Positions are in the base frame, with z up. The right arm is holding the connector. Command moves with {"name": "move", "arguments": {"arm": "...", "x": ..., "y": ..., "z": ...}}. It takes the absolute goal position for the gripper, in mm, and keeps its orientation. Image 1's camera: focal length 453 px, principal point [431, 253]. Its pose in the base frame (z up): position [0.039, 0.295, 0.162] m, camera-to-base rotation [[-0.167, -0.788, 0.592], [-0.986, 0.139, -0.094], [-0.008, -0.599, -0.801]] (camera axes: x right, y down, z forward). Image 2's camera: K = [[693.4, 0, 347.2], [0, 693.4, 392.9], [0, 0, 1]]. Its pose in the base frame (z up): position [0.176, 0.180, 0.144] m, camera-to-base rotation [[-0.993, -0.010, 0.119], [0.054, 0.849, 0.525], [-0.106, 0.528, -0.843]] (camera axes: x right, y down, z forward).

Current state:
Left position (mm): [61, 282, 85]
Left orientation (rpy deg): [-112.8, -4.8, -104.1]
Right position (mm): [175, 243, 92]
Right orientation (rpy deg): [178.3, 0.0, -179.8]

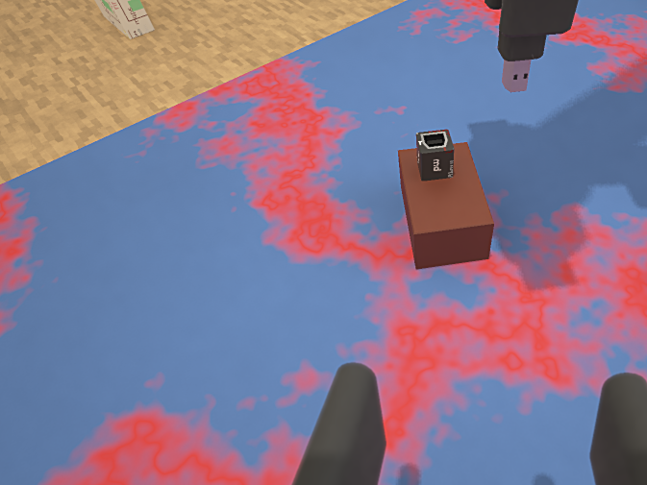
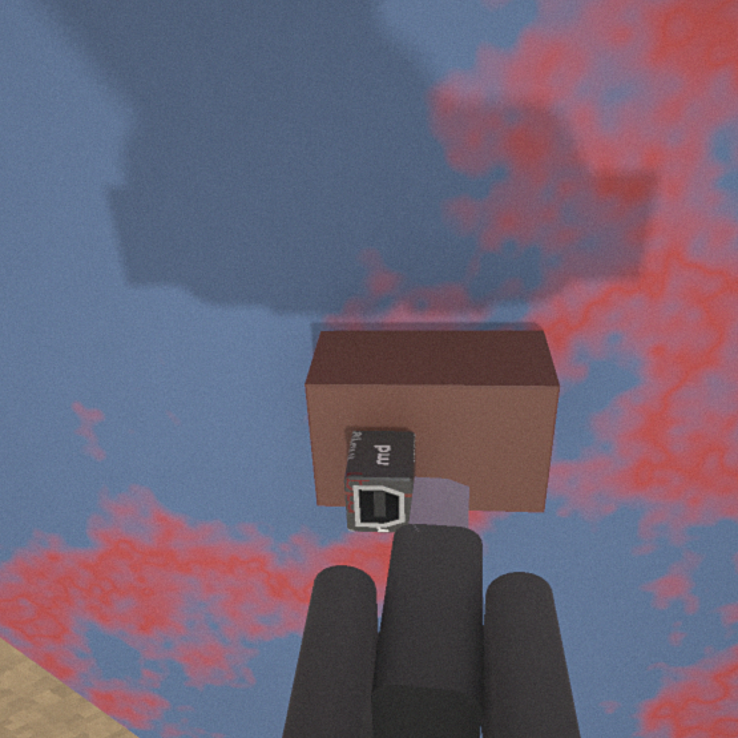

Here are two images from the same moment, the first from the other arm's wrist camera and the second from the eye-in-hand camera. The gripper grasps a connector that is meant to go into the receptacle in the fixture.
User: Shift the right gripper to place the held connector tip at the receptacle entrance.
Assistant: {"name": "move", "arguments": {"arm": "right", "x": 186, "y": 270, "z": 63}}
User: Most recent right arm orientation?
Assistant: [178.3, 0.0, -179.8]
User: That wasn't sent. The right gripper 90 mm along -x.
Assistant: {"name": "move", "arguments": {"arm": "right", "x": 85, "y": 243, "z": 92}}
